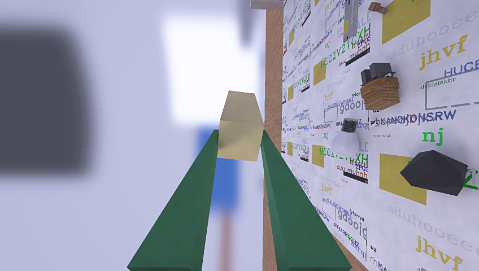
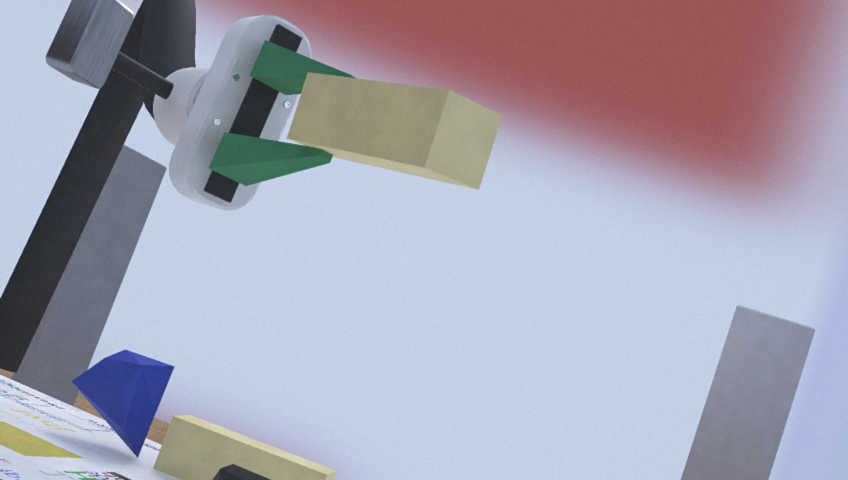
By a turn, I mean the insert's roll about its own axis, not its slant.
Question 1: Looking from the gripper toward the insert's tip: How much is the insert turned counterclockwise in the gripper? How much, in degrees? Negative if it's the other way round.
-7
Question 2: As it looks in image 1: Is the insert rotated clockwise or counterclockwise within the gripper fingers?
Clockwise
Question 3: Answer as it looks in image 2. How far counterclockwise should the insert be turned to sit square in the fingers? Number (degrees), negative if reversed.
-7
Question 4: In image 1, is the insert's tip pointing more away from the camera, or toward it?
Away
